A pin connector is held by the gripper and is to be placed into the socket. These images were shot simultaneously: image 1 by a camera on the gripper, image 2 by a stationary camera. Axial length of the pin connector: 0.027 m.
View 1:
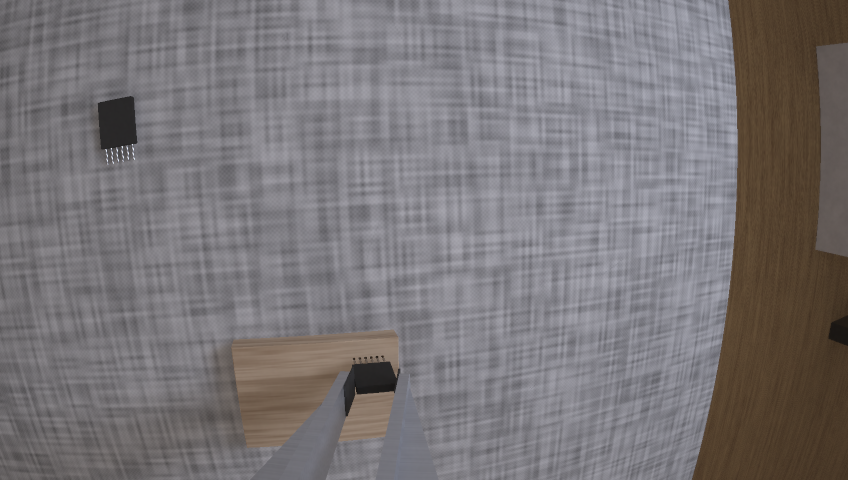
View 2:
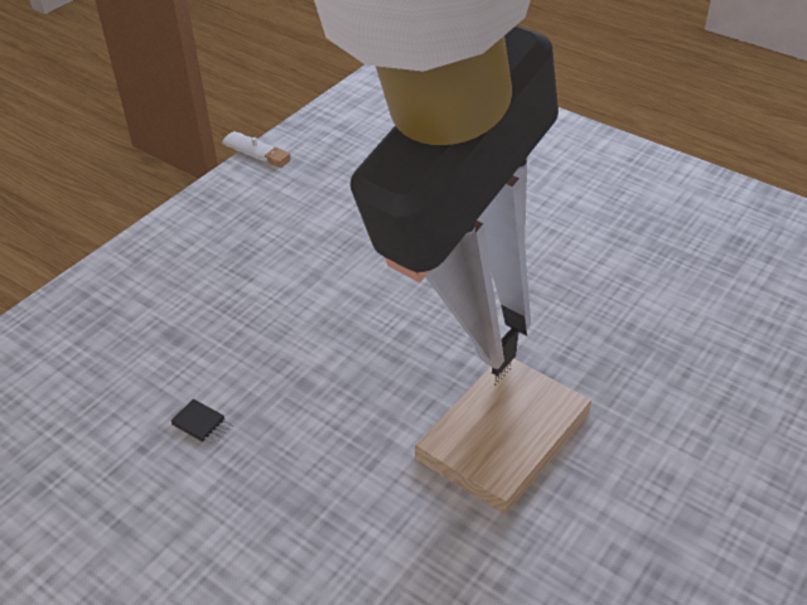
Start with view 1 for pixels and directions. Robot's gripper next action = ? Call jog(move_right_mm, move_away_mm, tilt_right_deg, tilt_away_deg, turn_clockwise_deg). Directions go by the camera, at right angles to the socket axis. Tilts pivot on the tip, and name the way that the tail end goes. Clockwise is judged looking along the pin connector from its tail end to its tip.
jog(0.0, 0.0, 2, -1, 0)
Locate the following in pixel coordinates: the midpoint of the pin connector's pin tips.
[369, 359]
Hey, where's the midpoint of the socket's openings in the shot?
[368, 357]
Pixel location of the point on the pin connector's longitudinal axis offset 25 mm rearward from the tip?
[376, 386]
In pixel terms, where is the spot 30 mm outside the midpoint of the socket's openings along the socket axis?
[380, 387]
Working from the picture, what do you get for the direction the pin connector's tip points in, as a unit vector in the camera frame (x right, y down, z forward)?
[-0.23, -0.20, 0.95]
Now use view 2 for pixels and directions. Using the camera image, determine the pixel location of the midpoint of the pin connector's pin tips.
[502, 373]
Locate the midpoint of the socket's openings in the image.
[502, 376]
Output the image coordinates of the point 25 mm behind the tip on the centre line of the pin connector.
[506, 340]
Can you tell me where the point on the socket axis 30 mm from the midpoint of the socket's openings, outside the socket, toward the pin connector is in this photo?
[506, 334]
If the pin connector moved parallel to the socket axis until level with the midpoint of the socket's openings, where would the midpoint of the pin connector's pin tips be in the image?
[502, 376]
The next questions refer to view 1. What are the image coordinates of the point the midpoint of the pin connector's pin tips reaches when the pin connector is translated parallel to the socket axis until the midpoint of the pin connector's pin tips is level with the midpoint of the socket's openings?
[368, 357]
